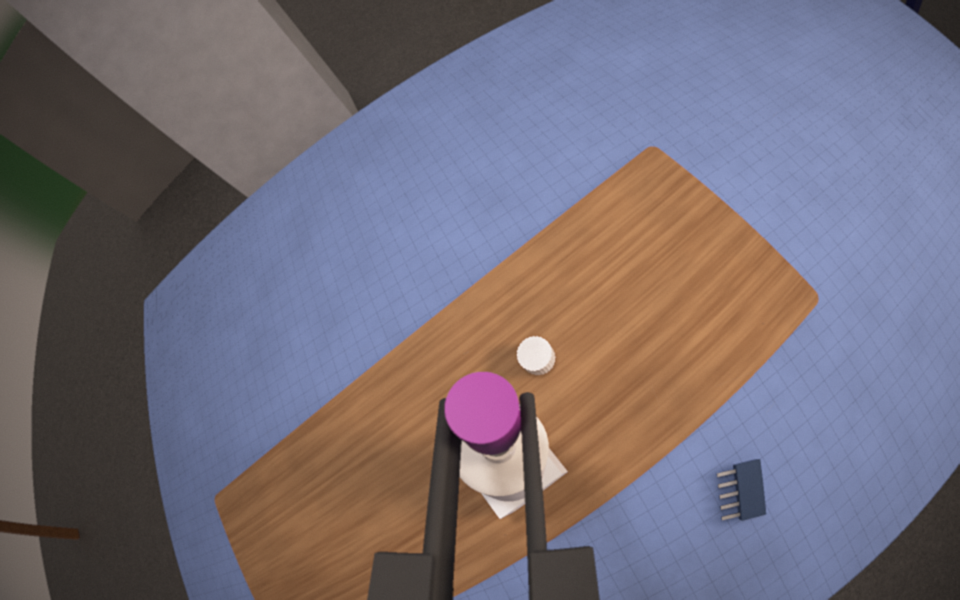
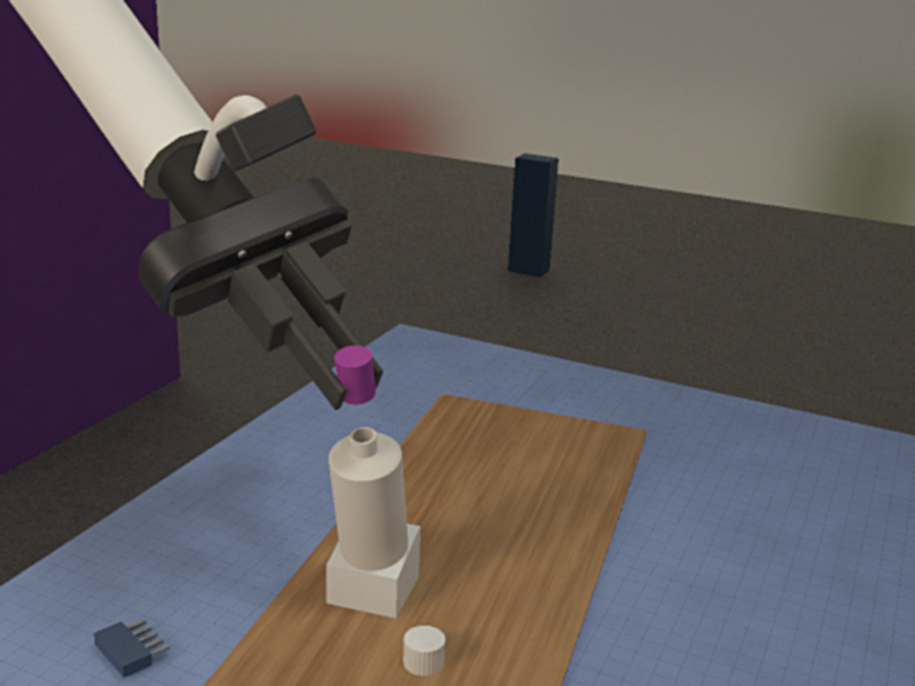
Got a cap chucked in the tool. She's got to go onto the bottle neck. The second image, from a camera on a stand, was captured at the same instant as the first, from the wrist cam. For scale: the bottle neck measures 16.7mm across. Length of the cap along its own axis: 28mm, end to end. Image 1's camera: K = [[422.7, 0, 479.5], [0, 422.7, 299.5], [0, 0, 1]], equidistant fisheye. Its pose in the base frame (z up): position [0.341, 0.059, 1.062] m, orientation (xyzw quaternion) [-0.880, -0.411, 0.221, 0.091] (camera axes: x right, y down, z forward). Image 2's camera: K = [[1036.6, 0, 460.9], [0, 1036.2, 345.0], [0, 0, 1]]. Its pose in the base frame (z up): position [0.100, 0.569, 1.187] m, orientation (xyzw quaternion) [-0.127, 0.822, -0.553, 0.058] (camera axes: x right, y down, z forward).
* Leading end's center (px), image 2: [357, 393]
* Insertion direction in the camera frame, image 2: [0.02, 0.81, 0.59]
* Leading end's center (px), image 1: [490, 425]
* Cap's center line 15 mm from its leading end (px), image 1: [486, 416]
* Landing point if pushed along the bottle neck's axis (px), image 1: [498, 441]
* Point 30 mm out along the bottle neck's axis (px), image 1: [489, 427]
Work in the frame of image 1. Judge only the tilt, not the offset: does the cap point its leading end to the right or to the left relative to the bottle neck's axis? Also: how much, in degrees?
0 deg
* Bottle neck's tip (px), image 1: [496, 441]
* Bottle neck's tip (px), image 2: [363, 435]
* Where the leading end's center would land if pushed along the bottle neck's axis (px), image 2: [361, 436]
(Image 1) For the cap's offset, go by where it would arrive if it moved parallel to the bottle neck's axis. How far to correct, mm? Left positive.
1.0 mm
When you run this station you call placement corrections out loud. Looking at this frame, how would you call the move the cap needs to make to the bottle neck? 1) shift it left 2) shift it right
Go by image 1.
1
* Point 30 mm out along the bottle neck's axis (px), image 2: [359, 398]
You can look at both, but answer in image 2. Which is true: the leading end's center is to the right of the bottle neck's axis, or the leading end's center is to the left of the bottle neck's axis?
Left
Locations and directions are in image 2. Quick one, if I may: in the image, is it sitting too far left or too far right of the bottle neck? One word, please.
left
